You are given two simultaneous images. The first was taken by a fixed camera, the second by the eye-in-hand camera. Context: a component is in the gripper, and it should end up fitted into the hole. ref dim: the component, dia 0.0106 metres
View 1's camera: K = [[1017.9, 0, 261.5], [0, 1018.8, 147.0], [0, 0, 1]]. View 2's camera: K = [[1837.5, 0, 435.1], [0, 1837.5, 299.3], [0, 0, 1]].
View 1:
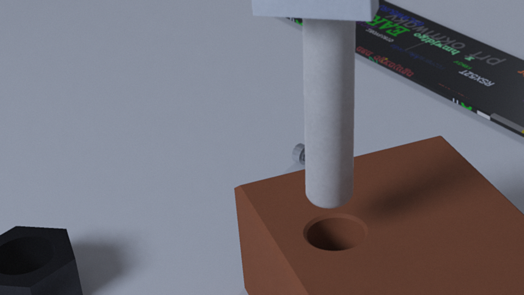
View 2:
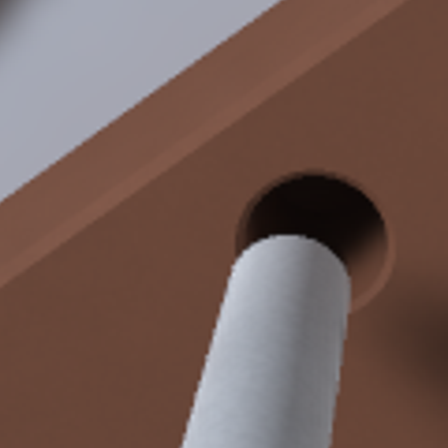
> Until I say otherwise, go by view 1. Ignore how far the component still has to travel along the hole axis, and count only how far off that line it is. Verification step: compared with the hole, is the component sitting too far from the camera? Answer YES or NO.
NO

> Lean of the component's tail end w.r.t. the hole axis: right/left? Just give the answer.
Right

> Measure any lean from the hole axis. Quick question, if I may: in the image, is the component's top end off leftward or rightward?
It is off 2° rightward.

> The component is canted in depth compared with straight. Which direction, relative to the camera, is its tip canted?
Away from the camera

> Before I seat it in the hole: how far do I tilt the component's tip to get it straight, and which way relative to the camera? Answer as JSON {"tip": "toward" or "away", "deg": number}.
{"tip": "toward", "deg": 3}

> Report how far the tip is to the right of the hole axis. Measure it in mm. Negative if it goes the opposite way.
-1

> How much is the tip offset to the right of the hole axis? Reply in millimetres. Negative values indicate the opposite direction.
-1

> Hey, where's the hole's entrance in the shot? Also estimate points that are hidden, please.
[335, 231]

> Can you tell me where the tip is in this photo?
[329, 195]

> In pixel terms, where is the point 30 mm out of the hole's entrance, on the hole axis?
[330, 117]

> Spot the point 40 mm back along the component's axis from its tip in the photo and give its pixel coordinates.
[329, 34]

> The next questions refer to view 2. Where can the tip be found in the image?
[291, 285]

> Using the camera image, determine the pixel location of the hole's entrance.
[315, 246]

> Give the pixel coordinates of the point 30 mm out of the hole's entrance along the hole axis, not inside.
[301, 385]

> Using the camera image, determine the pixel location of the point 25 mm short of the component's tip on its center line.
[260, 428]

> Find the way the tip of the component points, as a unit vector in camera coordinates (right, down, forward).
[0.02, -0.43, 0.90]

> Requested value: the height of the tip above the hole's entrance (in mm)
11 mm

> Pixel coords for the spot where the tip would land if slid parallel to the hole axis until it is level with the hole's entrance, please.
[296, 240]

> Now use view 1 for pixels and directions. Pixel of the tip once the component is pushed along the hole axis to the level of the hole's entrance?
[331, 235]

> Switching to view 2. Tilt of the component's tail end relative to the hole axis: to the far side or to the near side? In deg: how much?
Far side, 3°

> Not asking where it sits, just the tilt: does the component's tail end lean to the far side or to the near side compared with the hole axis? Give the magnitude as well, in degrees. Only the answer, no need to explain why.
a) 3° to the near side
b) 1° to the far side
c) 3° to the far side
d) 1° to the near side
c
